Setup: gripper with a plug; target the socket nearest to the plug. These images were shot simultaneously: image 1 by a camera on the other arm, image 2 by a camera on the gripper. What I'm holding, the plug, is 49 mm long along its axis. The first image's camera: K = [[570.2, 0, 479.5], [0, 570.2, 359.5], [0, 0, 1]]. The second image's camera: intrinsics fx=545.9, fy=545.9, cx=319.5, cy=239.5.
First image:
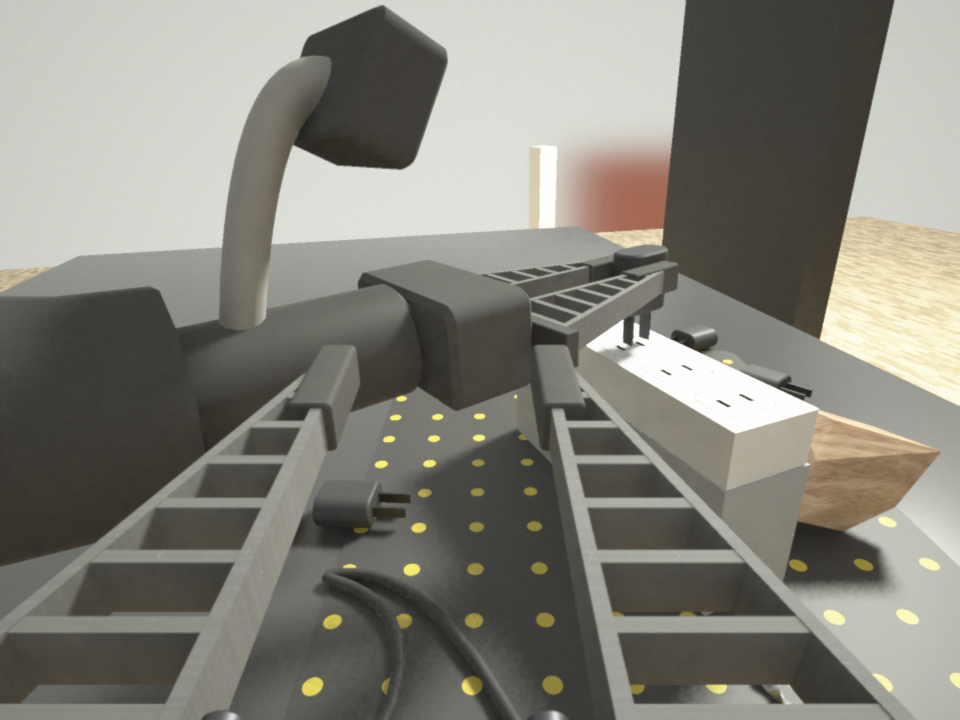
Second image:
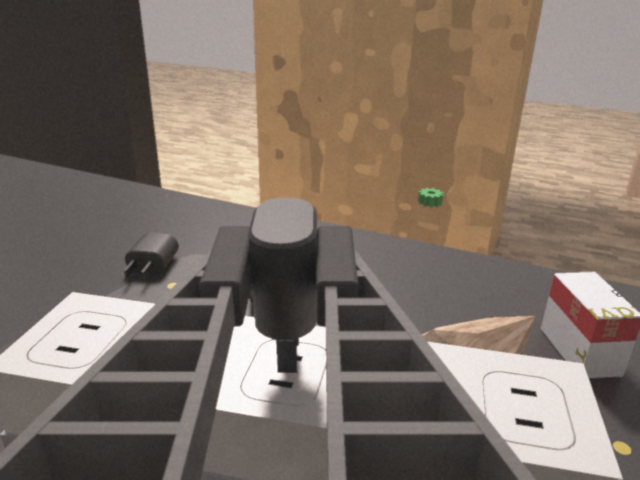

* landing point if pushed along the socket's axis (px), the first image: (635, 344)

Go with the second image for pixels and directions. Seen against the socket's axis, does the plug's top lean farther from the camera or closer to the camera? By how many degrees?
closer, 1.2°
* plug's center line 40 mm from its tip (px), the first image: (639, 267)
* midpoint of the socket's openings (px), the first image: (630, 345)

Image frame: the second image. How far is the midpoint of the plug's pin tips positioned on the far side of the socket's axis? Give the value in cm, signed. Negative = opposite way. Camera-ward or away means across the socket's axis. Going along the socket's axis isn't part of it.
0.34

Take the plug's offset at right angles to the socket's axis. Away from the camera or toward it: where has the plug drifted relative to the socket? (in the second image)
Away from it
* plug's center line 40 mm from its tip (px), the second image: (284, 247)
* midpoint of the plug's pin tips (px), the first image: (635, 341)
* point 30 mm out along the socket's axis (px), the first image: (634, 291)
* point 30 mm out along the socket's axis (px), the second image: (285, 288)
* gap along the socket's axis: 0.17 cm
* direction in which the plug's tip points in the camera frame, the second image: [0.00, 0.88, 0.47]
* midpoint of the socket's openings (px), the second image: (286, 369)
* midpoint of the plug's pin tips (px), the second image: (288, 358)
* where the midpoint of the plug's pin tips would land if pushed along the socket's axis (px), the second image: (288, 362)

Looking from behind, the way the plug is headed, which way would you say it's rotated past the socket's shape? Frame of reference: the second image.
Counterclockwise.
